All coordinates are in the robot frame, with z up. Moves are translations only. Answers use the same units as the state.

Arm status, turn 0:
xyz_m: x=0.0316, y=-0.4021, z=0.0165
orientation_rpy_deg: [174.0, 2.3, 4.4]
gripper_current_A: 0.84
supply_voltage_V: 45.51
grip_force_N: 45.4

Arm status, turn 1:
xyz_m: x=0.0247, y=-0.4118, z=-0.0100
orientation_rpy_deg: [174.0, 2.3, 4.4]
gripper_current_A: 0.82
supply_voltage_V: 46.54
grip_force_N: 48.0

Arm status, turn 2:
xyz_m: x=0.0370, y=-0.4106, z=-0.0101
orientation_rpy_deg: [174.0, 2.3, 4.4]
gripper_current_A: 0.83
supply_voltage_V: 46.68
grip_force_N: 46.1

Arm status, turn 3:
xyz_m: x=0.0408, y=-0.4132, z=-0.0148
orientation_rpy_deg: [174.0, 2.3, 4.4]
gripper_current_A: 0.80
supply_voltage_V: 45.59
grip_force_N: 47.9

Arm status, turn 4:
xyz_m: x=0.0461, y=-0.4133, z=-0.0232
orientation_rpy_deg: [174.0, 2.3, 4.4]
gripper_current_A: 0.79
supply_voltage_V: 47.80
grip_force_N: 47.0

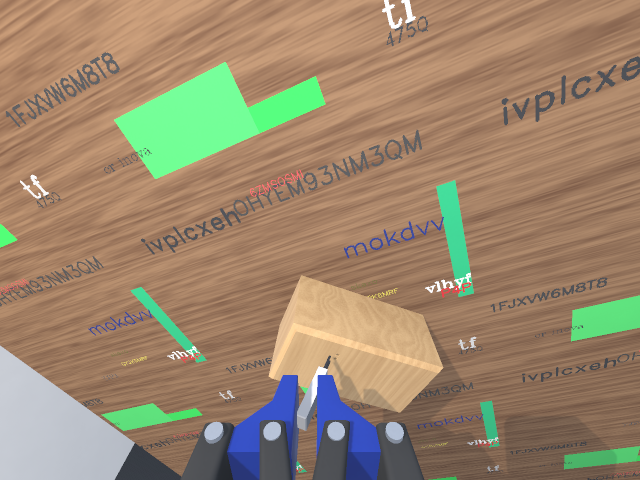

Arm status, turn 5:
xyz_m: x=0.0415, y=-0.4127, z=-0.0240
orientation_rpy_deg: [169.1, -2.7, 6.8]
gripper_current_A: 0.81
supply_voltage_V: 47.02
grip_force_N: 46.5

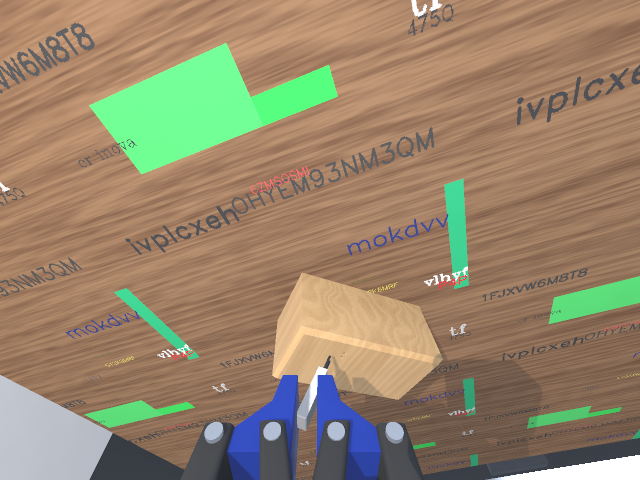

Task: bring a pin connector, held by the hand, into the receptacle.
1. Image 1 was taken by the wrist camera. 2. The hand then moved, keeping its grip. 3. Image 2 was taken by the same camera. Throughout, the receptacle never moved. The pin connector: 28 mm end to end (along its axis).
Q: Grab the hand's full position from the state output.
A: x=0.0415, y=-0.4127, z=-0.0240
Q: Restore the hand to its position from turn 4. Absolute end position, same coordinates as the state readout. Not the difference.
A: x=0.0461, y=-0.4133, z=-0.0232
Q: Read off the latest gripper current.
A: 0.81 A
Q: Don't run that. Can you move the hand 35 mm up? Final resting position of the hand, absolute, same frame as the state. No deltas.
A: x=0.0415, y=-0.4127, z=0.0110
